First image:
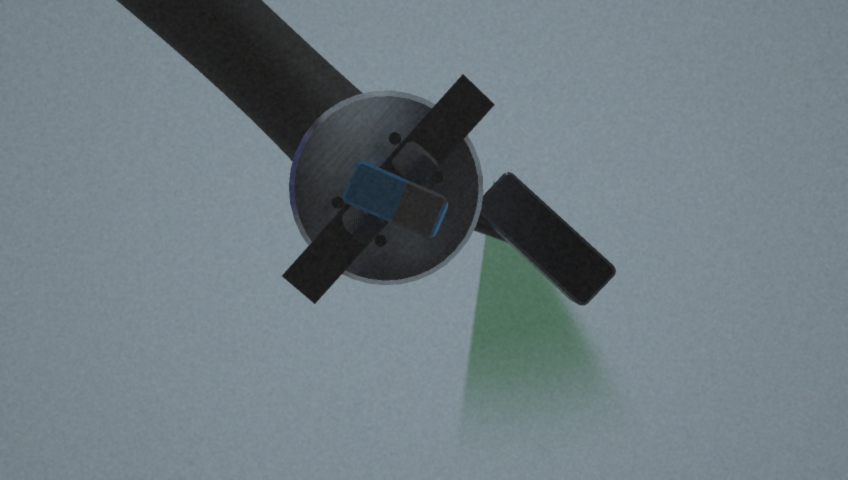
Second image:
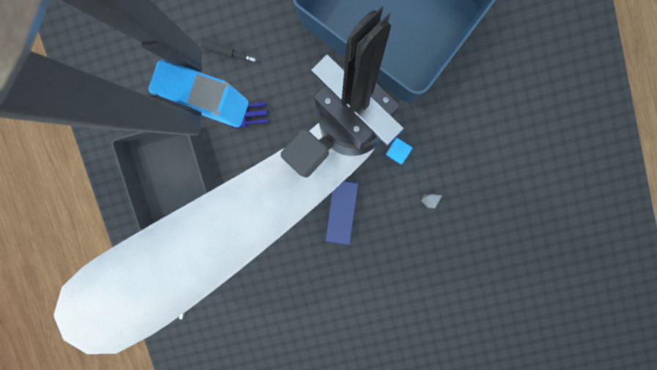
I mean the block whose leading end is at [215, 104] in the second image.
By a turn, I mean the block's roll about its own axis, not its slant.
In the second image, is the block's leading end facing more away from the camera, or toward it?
Away
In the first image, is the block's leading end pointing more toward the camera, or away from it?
Toward
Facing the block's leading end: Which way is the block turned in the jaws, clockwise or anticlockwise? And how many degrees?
Anticlockwise, 18.6°
